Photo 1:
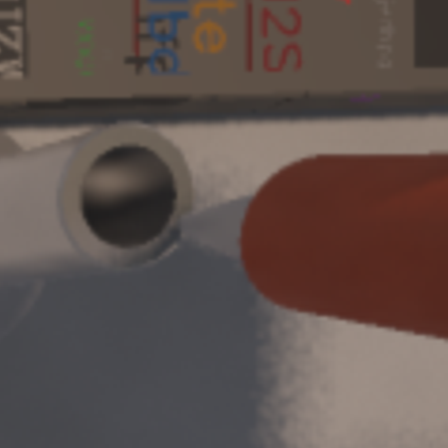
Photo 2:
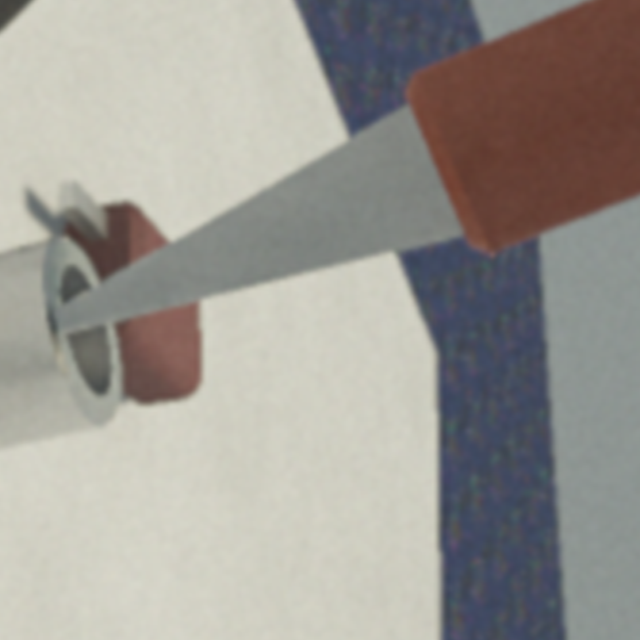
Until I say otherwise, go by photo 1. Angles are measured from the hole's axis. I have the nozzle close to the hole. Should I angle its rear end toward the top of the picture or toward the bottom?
Top
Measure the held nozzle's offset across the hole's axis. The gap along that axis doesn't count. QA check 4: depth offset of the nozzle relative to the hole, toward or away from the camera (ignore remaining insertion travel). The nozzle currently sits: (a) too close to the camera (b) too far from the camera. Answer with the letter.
b
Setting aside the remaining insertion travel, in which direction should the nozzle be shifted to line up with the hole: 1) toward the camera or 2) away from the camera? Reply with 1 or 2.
1
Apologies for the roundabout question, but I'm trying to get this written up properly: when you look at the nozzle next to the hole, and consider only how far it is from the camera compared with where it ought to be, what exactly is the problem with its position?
It's too far from the camera
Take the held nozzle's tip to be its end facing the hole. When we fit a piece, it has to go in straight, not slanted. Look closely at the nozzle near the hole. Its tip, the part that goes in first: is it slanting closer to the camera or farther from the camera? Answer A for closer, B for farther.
B
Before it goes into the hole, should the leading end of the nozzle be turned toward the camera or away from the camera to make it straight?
toward
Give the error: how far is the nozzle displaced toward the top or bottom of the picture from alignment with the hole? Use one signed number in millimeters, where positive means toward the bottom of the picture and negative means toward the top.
+3 mm
